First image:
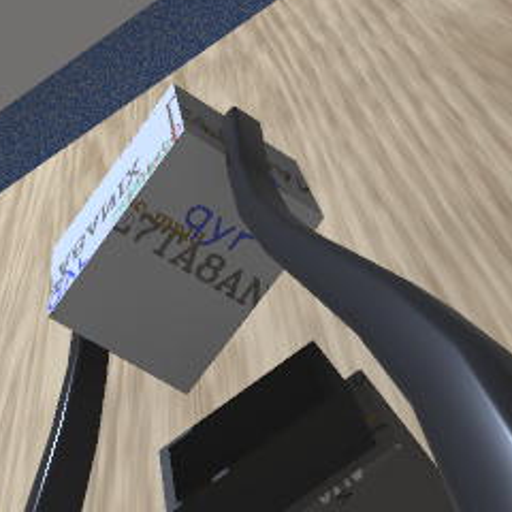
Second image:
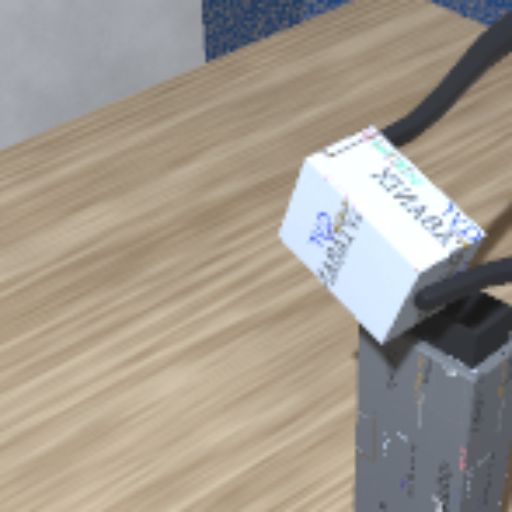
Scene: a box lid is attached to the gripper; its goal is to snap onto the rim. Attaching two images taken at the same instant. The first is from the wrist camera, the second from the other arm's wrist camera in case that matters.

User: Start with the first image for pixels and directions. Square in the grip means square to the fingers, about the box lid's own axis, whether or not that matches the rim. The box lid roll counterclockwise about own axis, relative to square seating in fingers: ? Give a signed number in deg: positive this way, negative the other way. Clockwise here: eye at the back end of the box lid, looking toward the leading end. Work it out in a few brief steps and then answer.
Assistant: Across its leading end, its midline runs from (182, 355) to (310, 188)
Square in the fingers, that would run from (181, 346) to (313, 195)
So it's rolled about 7° counterclockwise
Answer: 7
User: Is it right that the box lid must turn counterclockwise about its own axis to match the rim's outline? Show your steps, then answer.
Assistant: Across its leading end, its midline runs from (182, 355) to (310, 188)
Matched to the rim, that would run from (182, 359) to (309, 185)
So it's rolled about 3° clockwise
Answer: yes
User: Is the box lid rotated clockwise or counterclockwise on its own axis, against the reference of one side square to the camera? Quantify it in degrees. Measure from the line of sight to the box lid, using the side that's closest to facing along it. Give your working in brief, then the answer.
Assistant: Across its leading end, its midline runs from (182, 355) to (310, 188)
Square to the camera, that would run from (190, 375) to (297, 176)
So it's rolled about 21° clockwise
Answer: clockwise, 21°
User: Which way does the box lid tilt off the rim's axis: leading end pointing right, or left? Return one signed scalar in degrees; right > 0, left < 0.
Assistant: 19
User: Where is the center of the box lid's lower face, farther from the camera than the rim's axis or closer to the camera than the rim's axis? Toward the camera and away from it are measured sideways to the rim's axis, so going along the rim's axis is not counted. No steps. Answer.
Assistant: farther
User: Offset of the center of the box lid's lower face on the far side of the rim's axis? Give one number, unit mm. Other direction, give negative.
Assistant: 14.5
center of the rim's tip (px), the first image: (243, 423)
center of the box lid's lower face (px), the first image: (245, 273)
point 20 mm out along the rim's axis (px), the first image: (163, 327)
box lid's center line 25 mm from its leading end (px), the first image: (117, 197)
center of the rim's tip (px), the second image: (444, 293)
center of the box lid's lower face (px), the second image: (360, 272)
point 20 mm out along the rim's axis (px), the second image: (450, 224)
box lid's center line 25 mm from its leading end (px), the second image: (393, 199)
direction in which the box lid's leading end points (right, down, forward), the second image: [-0.17, 0.58, 0.80]
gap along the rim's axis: 10.3 mm
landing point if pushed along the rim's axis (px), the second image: (359, 306)
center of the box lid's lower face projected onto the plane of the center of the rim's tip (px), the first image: (280, 318)
